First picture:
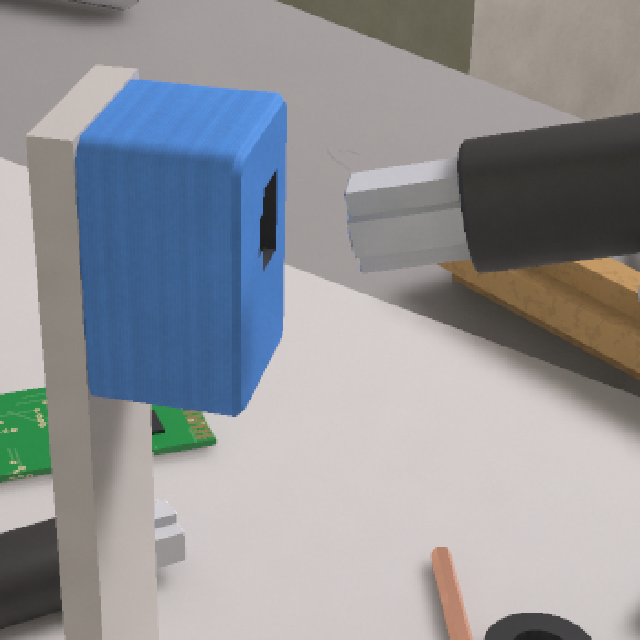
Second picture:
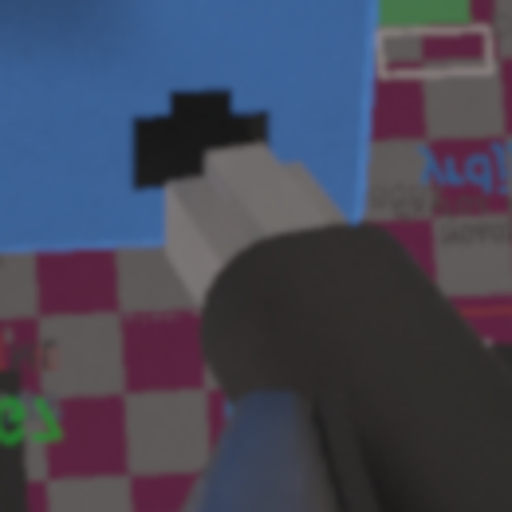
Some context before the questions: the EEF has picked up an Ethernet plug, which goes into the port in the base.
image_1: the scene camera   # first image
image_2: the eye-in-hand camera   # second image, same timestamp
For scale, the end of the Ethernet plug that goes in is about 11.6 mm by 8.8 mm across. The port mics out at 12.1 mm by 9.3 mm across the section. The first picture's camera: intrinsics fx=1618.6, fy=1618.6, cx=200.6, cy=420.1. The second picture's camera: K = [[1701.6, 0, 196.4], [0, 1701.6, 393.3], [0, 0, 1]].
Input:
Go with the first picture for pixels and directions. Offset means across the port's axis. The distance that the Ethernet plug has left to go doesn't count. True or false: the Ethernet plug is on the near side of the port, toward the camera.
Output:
True

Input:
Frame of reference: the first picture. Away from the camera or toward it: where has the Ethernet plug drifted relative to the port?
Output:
Toward it

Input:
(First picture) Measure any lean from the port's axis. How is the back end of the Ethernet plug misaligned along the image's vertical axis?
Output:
Tilted up

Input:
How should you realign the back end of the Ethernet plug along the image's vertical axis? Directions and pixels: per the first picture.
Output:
Tilt it down

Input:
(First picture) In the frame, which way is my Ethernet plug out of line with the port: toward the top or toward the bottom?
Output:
top

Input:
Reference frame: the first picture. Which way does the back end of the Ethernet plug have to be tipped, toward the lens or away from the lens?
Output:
Away from the lens

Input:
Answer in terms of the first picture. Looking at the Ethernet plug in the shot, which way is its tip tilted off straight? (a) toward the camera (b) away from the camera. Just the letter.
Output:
b
